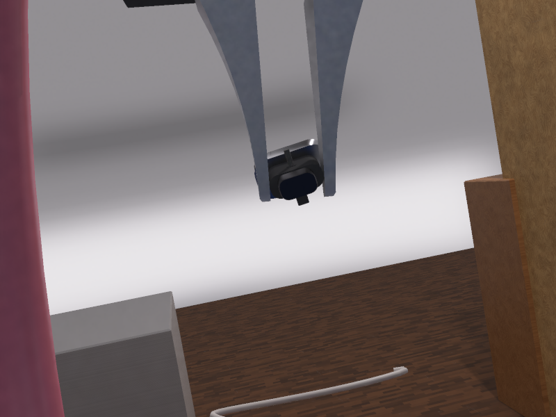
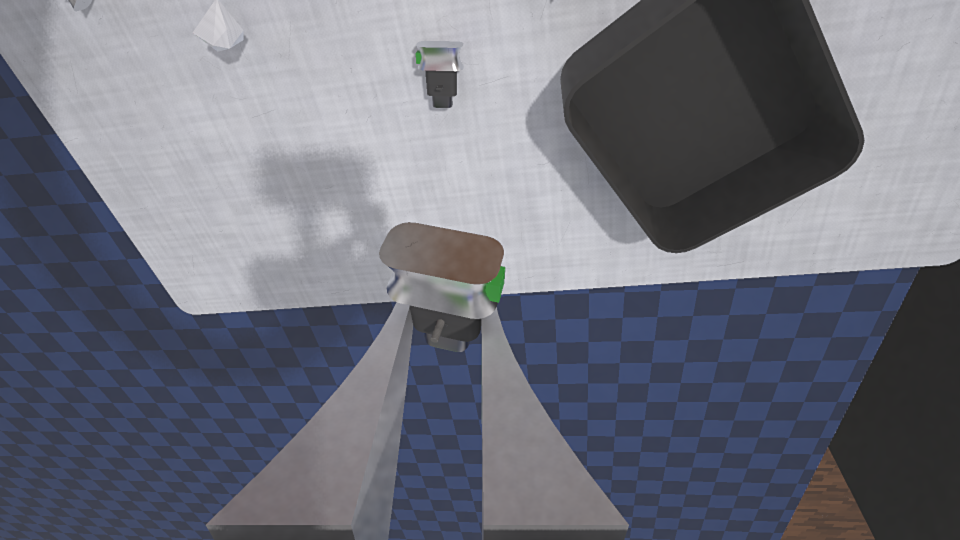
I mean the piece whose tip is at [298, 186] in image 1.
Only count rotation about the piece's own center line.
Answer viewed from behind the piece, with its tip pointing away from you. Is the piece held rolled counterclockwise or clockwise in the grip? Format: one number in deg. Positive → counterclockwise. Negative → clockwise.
-14

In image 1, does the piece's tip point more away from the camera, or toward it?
Toward
